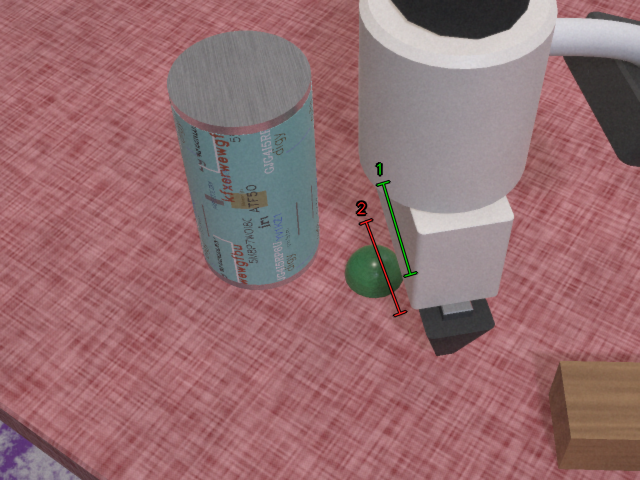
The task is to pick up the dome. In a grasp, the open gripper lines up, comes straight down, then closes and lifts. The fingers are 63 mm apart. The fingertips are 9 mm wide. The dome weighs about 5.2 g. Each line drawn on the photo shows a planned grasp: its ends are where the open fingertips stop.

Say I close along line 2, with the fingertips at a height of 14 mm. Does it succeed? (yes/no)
no
